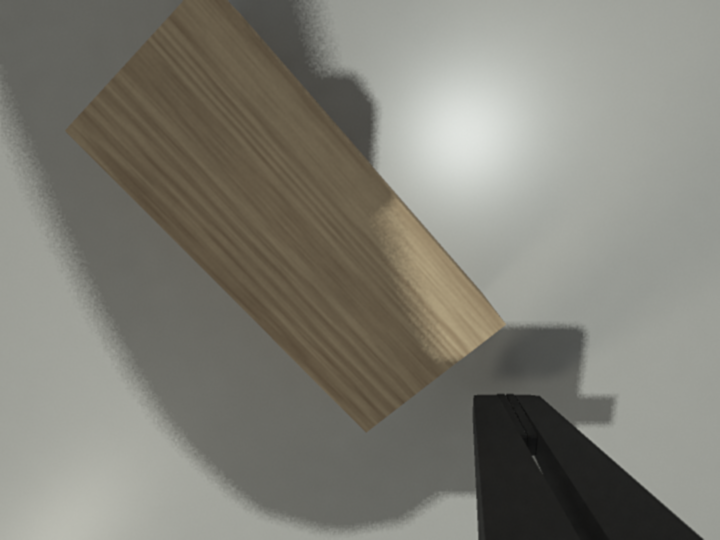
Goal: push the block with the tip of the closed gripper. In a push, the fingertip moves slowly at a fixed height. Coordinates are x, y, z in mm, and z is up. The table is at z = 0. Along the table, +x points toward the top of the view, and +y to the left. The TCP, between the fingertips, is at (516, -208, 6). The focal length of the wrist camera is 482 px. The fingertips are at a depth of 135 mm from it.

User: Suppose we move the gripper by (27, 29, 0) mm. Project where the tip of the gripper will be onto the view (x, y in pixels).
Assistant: (403, 308)

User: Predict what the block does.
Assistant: It slides along with almost no turn.

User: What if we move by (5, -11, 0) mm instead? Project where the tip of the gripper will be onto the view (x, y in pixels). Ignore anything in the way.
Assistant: (544, 385)

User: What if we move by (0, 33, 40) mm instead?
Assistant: (393, 504)
